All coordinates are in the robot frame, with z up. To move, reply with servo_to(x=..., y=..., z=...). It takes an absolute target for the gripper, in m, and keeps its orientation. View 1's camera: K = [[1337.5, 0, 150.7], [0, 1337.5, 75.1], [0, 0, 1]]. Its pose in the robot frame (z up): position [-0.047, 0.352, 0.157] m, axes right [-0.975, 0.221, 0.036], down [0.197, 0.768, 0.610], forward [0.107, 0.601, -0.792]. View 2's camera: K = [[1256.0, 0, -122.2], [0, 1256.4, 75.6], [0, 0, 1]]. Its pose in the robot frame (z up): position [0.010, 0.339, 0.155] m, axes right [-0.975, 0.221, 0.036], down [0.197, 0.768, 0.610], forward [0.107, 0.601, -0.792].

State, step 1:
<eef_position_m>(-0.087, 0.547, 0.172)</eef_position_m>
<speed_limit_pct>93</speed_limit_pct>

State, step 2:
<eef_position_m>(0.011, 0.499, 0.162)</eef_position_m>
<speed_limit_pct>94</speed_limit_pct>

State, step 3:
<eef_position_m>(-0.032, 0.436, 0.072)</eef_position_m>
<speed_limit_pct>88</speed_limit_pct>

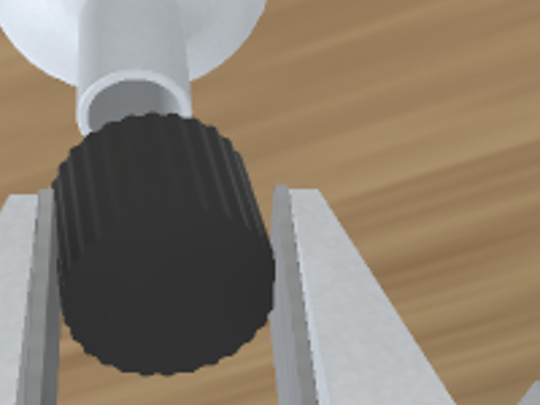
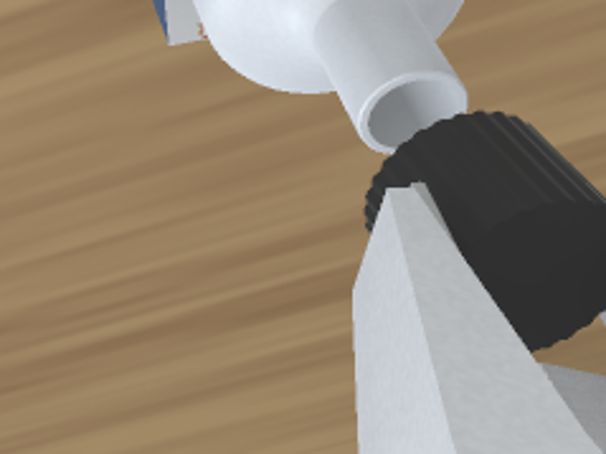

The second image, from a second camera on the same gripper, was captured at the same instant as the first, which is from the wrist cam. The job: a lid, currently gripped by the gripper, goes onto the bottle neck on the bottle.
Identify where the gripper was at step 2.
(0.011, 0.499, 0.162)

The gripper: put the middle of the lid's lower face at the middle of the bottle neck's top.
servo_to(x=-0.031, y=0.434, z=0.063)

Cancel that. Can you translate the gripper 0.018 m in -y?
servo_to(x=-0.032, y=0.418, z=0.072)
